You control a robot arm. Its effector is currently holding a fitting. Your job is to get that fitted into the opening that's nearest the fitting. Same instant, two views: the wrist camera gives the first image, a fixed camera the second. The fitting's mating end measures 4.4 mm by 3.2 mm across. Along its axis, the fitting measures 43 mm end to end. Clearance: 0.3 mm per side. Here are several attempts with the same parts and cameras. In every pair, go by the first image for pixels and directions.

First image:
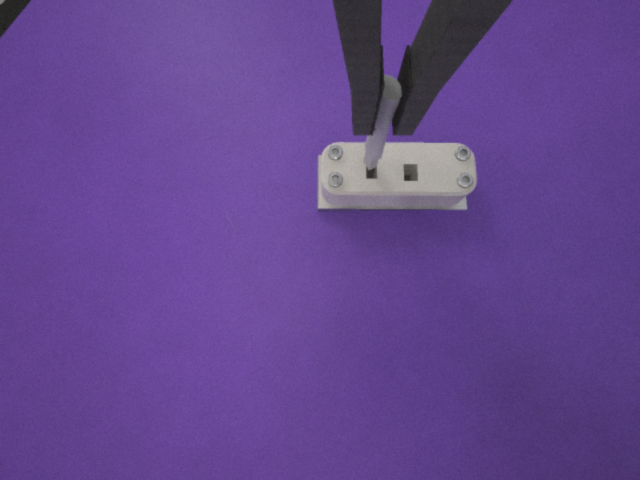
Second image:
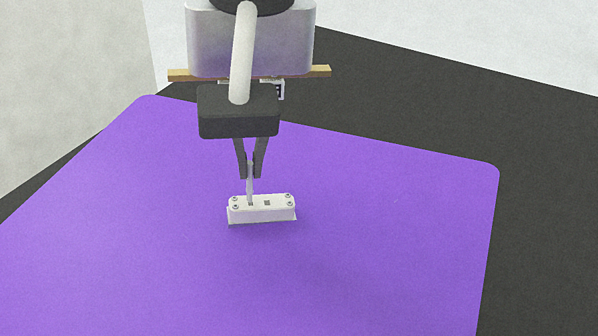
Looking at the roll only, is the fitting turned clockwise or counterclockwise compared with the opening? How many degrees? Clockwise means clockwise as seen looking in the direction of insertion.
counterclockwise, 27°
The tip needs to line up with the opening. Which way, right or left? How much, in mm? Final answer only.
right, 2 mm
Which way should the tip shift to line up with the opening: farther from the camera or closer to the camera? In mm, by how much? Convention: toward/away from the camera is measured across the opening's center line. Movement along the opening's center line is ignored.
closer, 3 mm

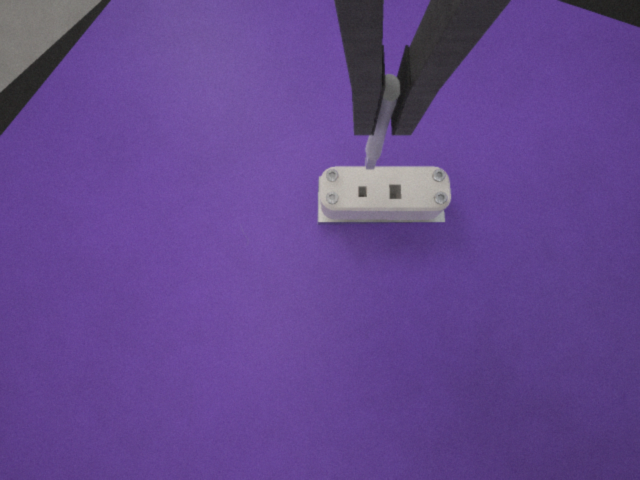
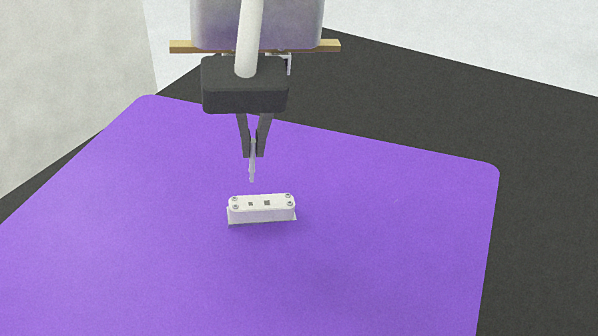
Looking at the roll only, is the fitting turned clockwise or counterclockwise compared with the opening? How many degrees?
0°
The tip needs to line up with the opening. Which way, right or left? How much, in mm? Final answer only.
0 mm
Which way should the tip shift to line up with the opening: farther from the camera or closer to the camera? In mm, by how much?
0 mm
